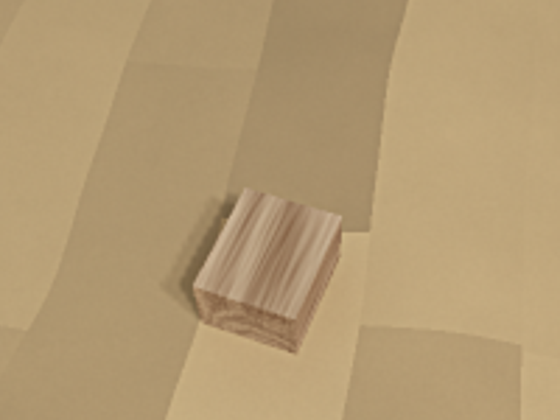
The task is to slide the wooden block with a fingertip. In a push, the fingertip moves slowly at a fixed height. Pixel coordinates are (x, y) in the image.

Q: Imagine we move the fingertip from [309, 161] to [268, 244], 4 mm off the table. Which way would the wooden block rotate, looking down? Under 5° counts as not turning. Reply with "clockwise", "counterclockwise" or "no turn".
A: counterclockwise
